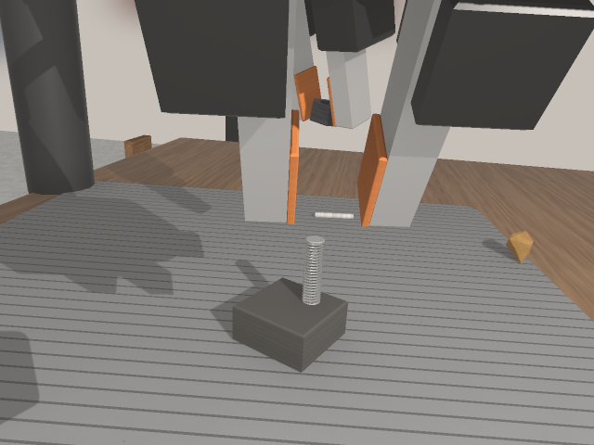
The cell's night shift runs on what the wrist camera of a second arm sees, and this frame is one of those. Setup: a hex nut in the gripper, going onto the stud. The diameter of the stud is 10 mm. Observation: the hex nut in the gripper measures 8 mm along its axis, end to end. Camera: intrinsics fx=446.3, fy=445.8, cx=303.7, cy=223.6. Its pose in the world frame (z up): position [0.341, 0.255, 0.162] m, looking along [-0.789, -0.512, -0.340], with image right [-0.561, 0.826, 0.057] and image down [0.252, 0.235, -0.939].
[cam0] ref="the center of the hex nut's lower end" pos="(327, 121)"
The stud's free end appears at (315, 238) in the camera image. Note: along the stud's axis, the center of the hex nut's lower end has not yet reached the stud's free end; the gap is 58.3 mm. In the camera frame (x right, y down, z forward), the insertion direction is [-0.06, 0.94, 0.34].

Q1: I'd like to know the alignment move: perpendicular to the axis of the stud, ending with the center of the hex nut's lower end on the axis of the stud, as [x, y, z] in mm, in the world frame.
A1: [2.5, -0.3, 0.0]
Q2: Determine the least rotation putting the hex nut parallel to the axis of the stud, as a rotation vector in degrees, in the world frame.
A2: [9, -1, 0]
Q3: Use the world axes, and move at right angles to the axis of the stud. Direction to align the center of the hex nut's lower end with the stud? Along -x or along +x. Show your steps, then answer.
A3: Move right ≈ -1.6 mm, along [-0.52, 0.86, 0.00]
Move farther from the camera ≈ -2.0 mm, along [-0.86, -0.52, 0.00]
x: -1.6 × -0.52 + -2.0 × -0.86 = 2.6 mm
Answer: +x
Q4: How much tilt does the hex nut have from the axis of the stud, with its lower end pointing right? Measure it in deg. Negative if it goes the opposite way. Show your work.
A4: Lower end at (327, 121)
10 mm back along its center line: (331, 100)
If it were straight, that would be at (328, 99)
The difference has a component of 2.7 px right
At about 2.19 px/mm, that's 2.7 / 2.19 = 1.2 mm
Its back end leans asin(1.2 / 10) = 7° that way, so its lower end points left
Answer: -7
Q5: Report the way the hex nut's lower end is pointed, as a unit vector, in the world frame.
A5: [-0.02, -0.16, -0.99]
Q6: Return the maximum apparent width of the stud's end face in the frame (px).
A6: 19 px
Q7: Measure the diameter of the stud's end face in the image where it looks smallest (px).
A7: 7 px
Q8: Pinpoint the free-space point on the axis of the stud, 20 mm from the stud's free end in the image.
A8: (318, 201)
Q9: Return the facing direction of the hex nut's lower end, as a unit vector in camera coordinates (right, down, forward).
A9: [-0.17, 0.88, 0.43]
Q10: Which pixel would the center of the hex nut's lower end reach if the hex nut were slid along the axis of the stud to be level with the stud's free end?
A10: (318, 237)
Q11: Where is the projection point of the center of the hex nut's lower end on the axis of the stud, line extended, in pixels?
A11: (323, 121)
